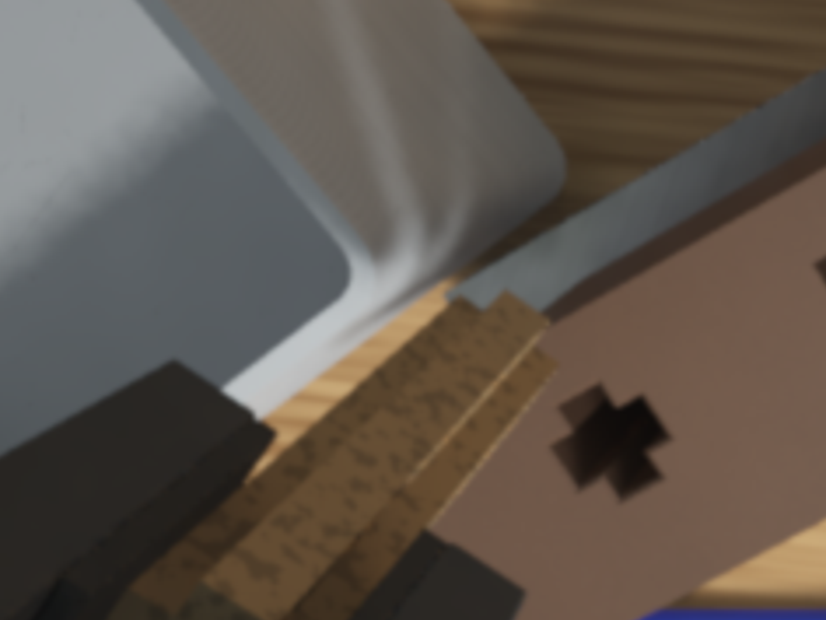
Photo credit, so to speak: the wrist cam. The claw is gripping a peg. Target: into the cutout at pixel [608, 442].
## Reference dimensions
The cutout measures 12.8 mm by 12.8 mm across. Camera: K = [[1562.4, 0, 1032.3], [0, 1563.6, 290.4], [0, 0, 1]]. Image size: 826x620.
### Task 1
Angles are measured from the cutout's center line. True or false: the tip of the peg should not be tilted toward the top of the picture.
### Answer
True

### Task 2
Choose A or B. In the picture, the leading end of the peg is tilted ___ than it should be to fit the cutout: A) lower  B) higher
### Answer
B

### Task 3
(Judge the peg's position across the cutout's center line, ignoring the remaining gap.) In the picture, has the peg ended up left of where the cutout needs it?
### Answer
Yes

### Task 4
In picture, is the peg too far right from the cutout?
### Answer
No

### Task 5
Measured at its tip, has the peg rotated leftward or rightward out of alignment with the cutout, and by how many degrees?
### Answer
Leftward, 3°

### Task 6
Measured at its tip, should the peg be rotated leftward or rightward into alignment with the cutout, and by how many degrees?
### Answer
Rightward, 3°

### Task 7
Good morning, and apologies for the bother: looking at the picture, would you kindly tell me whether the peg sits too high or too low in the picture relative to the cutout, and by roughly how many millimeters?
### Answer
Too high, by 13.7 mm

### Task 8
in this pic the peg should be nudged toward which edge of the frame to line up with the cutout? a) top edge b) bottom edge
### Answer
b

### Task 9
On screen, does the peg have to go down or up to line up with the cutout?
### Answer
Down

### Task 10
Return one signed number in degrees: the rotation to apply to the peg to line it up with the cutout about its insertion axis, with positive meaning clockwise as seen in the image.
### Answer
21
